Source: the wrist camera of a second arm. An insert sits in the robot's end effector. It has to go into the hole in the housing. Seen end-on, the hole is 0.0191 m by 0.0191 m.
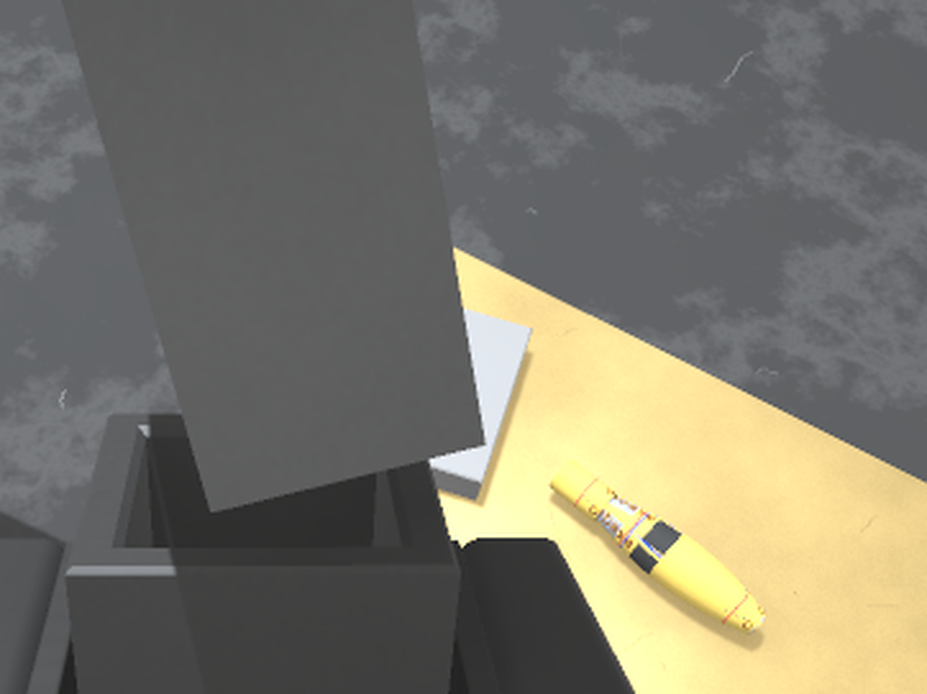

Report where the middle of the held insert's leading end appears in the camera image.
[333, 433]
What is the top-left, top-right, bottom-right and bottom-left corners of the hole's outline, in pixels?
[145, 428], [379, 427], [403, 542], [122, 543]
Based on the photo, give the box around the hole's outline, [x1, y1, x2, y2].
[122, 427, 403, 543]
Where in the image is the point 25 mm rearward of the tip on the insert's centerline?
[245, 50]
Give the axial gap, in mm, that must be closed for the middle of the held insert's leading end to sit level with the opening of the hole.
5.2 mm
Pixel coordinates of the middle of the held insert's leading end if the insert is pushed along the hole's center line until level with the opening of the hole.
[331, 499]
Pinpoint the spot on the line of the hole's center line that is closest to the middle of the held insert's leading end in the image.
[262, 416]
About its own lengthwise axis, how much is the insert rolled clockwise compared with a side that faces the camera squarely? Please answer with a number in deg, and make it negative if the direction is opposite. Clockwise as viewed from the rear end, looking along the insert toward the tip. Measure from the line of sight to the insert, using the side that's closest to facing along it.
-1
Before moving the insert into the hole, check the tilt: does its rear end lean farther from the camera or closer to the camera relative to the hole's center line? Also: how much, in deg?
Farther, 4°
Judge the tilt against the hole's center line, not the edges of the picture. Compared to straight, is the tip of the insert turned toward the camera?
Yes
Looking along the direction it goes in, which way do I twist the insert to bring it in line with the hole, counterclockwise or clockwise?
Twist it 3° clockwise.
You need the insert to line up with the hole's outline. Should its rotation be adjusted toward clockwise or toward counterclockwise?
It should be adjusted toward clockwise.
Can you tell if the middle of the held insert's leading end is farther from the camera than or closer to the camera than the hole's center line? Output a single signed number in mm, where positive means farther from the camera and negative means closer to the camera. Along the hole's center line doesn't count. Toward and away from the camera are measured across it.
-2.9
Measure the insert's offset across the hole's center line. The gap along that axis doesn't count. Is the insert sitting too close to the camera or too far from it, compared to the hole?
Too close
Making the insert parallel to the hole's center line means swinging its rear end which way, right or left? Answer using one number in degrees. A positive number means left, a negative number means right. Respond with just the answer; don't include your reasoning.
-14
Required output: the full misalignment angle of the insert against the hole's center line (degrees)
14°
